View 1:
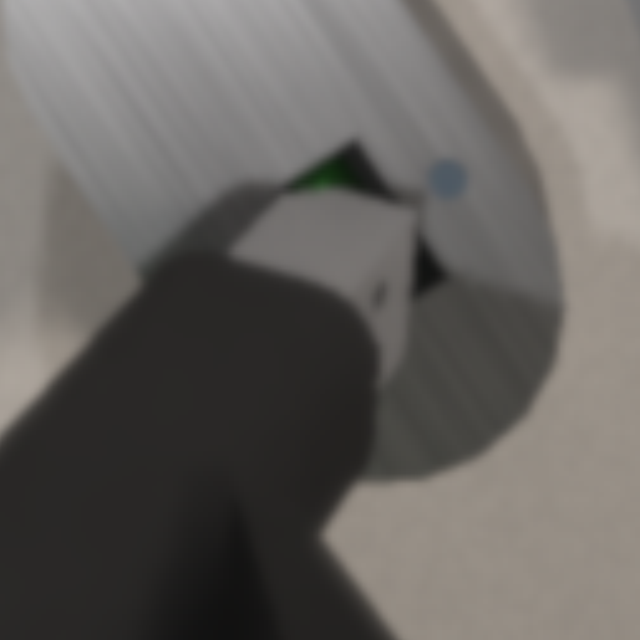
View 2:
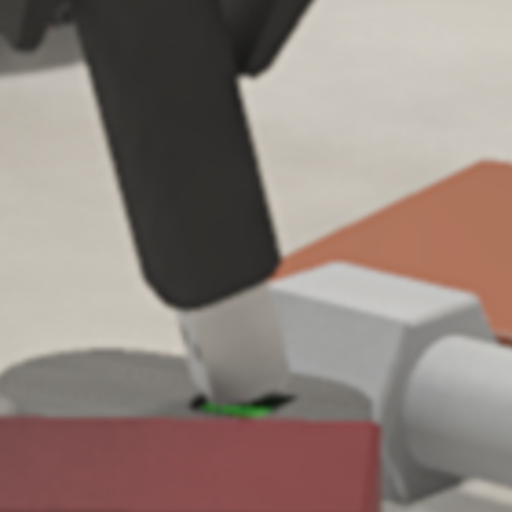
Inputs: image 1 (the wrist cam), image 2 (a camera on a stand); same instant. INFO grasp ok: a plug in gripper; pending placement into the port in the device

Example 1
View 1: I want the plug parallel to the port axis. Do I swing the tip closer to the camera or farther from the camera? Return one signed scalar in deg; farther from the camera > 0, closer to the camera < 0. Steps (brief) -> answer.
Tip at (344,261)
30 mm back along its center line: (111,554)
If it were straight, that would be at (331,467)
The difference has a component of 135.0 px farther from the camera
At about 24.21 px/mm, that's 135.0 / 24.21 = 5.6 mm
Its back end leans asin(5.6 / 30) = 11° that way, so its tip points closer to the camera
=> 11

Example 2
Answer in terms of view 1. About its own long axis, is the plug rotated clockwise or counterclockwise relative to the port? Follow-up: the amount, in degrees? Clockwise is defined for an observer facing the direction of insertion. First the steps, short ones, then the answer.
Across its tip, its midline runs from (278,243) to (411,280)
Matched to the port, that would run from (291,289) to (398,233)
So it's rolled about 41° clockwise
=> clockwise, 41°

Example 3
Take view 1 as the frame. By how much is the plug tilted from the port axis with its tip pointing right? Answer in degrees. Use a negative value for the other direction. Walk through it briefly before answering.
Tip at (344,261)
30 mm back along its center line: (111,554)
If it were straight, that would be at (331,467)
The difference has a component of 216.6 px left
At about 24.22 px/mm, that's 216.6 / 24.22 = 8.9 mm
Its back end leans asin(8.9 / 30) = 17° that way, so its tip points right
=> 17
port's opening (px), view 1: (341,246)
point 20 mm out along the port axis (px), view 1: (333,367)
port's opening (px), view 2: (237,402)
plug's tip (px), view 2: (240,379)
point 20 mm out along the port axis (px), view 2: (236,190)
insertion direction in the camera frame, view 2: [0.00, 0.98, 0.21]
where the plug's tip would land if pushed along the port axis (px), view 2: (240,402)
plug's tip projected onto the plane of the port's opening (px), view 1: (344,250)

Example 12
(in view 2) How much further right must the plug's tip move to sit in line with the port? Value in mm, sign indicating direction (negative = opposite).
-0.3
